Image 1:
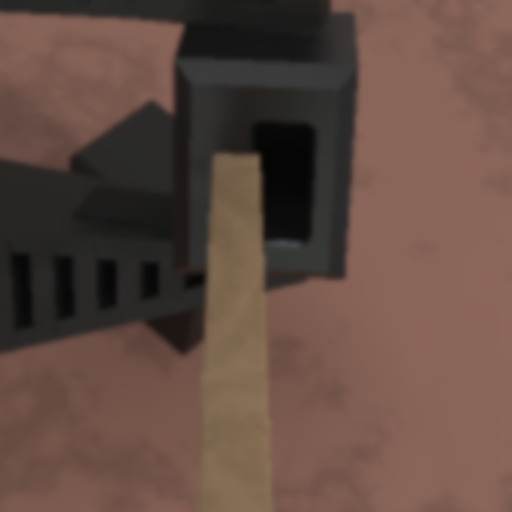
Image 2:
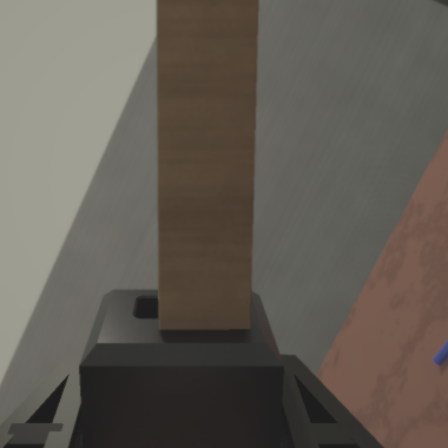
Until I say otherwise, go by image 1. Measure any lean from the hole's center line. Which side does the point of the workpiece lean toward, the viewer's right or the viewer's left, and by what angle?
The viewer's left, 3°

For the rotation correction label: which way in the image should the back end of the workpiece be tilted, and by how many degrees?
Left, 3°

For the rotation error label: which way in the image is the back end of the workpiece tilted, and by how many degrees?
Right, 3°

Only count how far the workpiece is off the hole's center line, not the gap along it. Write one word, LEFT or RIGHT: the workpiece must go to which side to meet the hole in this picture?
RIGHT

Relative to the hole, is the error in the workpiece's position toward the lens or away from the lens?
Away from the lens
